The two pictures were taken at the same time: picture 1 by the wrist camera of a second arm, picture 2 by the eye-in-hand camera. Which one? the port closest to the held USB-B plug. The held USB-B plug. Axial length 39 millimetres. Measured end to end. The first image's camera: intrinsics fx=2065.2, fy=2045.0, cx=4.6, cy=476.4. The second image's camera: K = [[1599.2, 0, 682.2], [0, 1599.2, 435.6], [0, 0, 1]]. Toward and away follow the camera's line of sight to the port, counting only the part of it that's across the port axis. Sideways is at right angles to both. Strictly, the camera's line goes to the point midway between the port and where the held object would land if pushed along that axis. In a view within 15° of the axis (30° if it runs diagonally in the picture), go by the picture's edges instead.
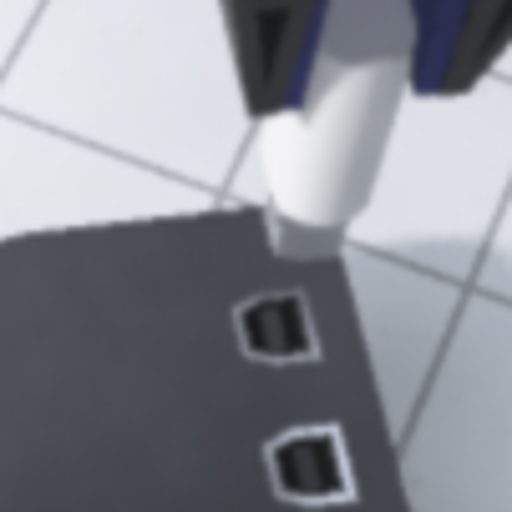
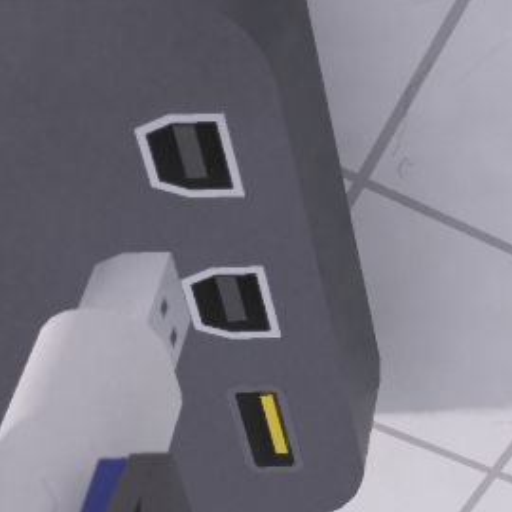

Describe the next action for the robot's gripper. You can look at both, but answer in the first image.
It's lined up and straight, so guide it straight in.
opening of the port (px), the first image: (274, 327)
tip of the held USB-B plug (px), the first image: (300, 232)
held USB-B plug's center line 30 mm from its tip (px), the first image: (343, 70)
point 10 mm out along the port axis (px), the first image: (286, 285)
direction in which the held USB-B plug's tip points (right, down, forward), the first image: [-0.02, 0.45, 0.89]
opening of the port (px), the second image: (188, 156)
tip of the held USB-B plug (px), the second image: (142, 285)
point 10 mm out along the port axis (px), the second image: (168, 213)
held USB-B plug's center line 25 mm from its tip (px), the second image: (76, 472)
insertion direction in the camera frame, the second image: [-0.02, -0.69, 0.72]
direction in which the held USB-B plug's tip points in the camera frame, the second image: [-0.02, -0.69, 0.72]
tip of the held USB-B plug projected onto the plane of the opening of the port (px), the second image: (188, 156)
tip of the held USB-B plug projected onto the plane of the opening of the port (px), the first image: (274, 327)
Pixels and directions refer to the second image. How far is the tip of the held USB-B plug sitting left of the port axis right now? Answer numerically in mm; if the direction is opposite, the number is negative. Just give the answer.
0
